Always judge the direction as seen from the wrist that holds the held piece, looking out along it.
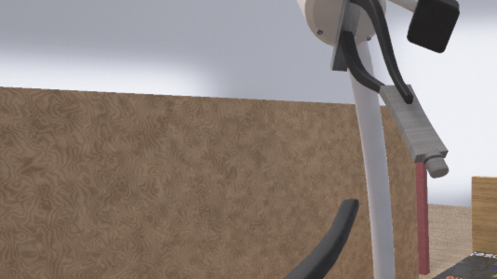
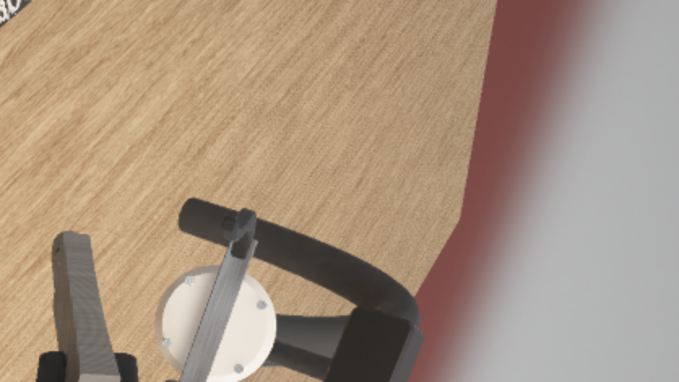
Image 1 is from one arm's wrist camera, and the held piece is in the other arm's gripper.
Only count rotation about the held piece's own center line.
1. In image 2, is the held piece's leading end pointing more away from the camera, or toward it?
Away
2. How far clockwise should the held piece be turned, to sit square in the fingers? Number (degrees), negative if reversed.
-6
